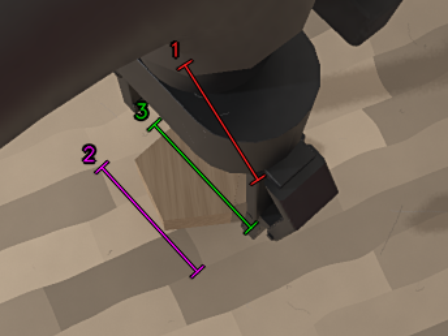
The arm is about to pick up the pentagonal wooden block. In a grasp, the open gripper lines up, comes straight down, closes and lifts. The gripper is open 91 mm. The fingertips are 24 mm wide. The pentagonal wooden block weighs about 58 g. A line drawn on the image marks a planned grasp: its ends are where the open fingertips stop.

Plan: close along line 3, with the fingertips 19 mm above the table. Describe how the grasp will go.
It's held firmly, and lifts cleanly.
